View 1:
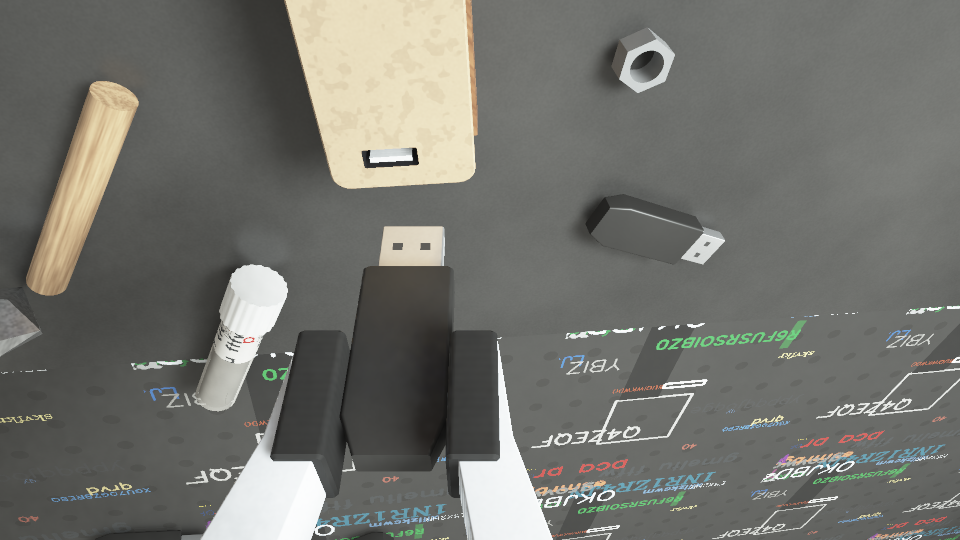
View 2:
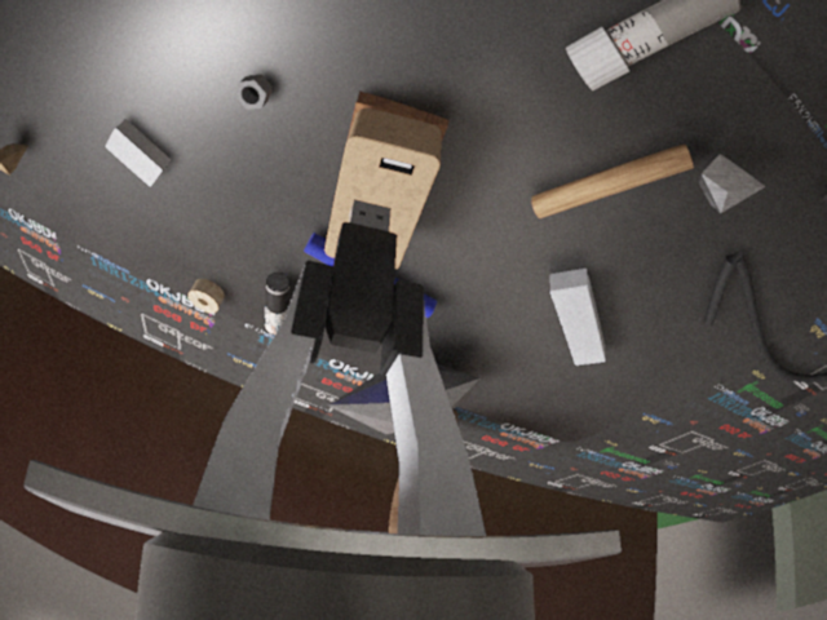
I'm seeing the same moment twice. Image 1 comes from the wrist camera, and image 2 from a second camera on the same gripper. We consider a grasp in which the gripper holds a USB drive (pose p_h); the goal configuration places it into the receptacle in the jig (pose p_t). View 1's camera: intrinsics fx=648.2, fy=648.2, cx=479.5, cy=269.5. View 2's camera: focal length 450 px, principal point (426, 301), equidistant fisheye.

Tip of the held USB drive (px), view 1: (414, 234)
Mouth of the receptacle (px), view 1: (390, 157)
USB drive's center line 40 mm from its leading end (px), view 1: (397, 412)
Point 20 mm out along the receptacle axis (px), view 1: (384, 217)
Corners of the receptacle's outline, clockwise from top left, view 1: (360, 150), (416, 147), (419, 165), (364, 168)
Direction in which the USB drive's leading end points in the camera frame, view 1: [0.00, -0.74, 0.67]
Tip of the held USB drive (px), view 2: (371, 208)
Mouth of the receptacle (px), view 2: (396, 166)
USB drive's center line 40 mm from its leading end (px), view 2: (358, 314)
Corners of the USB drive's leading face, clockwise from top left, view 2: (353, 198), (391, 207), (387, 217), (350, 208)
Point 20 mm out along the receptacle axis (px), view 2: (391, 204)
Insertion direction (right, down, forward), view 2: [0.04, -0.81, 0.59]
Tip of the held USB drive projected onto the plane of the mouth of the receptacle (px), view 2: (380, 160)
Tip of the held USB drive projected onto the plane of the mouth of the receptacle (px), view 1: (417, 158)
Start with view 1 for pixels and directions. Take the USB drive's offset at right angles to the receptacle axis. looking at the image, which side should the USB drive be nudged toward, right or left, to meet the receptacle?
left
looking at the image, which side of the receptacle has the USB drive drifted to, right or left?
right
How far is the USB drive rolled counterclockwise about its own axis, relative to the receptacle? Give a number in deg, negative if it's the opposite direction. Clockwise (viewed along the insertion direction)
-3
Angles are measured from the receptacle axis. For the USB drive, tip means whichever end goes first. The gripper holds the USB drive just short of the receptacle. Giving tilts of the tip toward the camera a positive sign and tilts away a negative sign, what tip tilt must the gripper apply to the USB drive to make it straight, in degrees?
-2°
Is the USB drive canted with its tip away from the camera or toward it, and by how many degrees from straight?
Tip toward the camera, 2°
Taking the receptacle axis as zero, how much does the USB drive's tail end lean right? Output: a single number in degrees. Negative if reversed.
-2
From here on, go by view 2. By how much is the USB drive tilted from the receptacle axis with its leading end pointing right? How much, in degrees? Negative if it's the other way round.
-2
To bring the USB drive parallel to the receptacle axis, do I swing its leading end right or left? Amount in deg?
Right, 2 degrees
